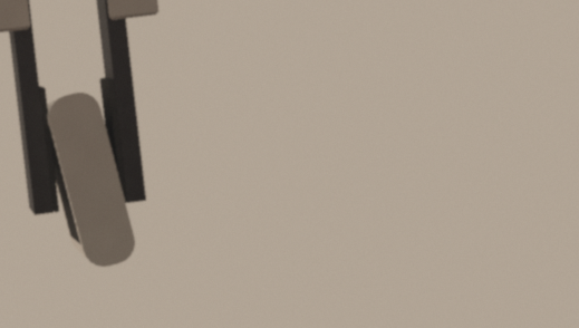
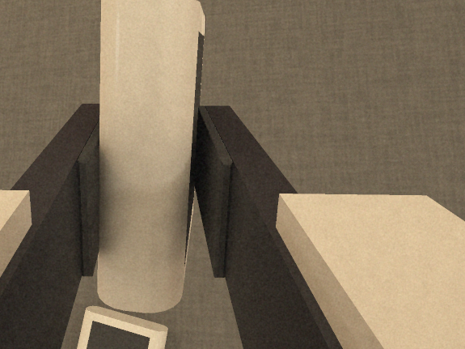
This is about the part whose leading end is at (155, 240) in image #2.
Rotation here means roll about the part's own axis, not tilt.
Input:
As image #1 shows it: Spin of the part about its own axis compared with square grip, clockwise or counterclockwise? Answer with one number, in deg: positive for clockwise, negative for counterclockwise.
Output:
-8
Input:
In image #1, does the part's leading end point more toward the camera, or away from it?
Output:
toward
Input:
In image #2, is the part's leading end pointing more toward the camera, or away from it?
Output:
away
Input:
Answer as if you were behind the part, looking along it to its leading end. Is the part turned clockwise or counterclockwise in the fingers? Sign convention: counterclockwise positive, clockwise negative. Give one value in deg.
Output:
-8
